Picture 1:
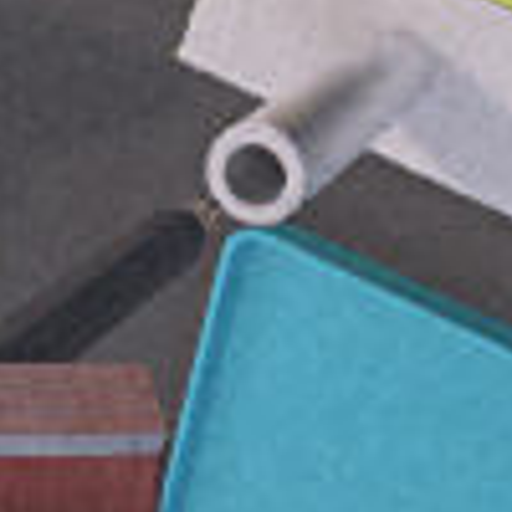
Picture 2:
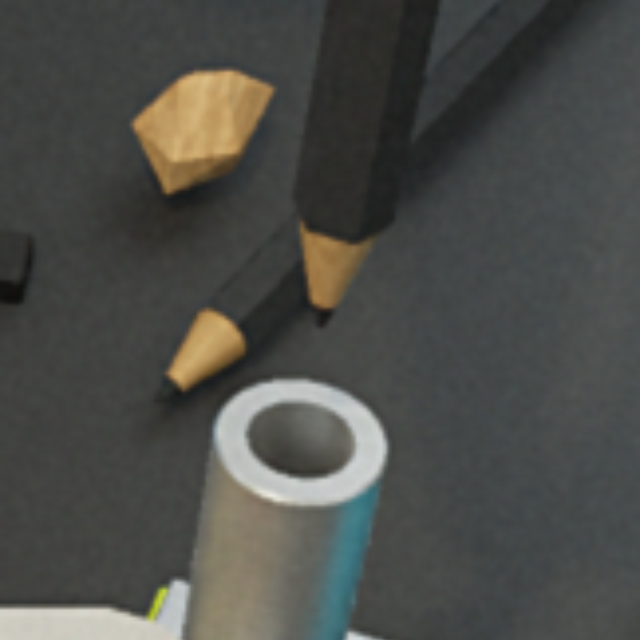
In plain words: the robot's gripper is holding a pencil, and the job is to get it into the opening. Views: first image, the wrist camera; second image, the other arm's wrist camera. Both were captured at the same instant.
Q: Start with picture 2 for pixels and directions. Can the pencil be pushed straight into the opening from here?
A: Yes. It's lined up and straight, so push it straight in.
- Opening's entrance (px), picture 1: [254, 175]
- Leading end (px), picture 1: [217, 203]
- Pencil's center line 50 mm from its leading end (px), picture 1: [79, 310]
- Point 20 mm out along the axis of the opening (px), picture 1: [209, 210]
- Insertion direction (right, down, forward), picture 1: [0.57, -0.40, 0.72]
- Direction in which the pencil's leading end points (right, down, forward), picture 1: [0.57, -0.41, 0.72]
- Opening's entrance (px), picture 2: [301, 439]
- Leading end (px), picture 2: [320, 325]
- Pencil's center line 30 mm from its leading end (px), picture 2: [363, 100]
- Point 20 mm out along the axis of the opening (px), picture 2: [326, 305]
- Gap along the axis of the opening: 16.9 mm
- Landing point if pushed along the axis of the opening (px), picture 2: [298, 438]
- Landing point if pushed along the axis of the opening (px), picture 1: [255, 174]
